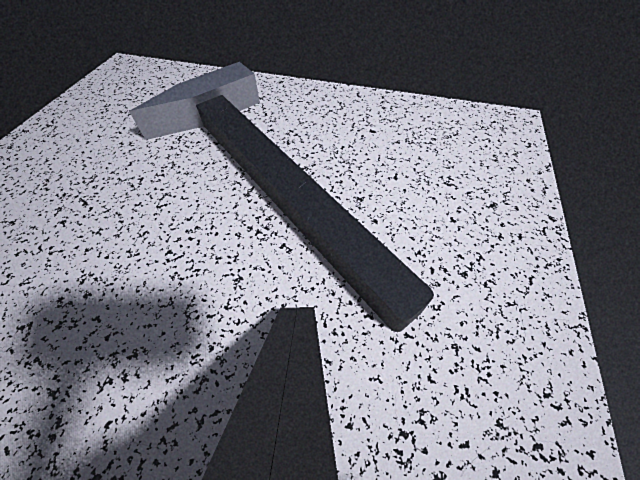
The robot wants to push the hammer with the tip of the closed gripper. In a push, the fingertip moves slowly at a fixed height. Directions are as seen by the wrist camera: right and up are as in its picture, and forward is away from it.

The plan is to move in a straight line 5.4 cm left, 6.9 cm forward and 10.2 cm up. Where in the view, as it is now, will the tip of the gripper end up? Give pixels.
(224, 137)

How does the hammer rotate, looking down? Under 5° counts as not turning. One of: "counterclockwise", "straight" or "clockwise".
counterclockwise
